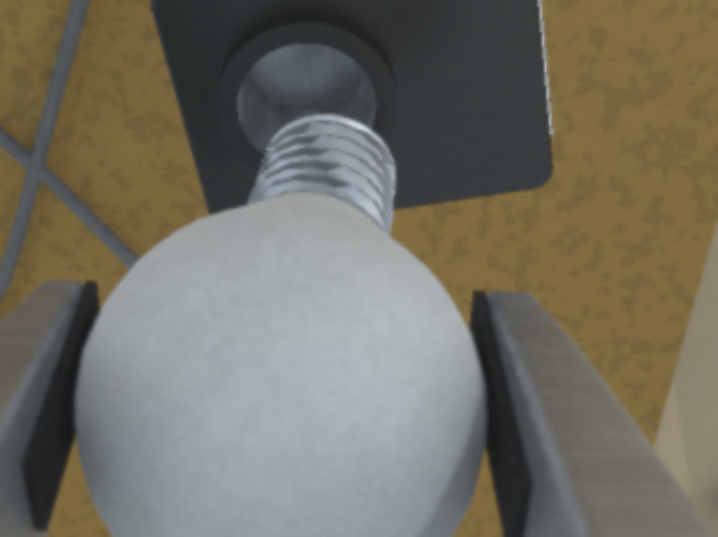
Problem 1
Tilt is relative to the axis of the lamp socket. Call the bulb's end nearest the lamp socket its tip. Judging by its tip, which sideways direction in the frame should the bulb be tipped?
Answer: Left
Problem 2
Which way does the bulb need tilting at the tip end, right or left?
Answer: Left
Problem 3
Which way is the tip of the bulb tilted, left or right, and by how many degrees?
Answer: Right, 7 degrees
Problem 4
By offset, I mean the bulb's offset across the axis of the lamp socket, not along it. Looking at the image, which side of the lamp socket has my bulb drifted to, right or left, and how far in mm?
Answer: Right, 3.0 mm
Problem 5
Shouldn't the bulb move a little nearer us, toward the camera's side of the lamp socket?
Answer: Yes
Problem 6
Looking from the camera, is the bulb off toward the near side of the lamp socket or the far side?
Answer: Far side
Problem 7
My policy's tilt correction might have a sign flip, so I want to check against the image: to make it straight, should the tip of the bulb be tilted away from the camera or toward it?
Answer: The tip should be tilted away from the camera.
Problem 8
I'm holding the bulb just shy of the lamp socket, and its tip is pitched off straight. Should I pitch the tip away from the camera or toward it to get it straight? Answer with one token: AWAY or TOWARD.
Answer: AWAY
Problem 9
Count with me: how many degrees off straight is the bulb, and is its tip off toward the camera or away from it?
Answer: 5 degrees, toward the camera.
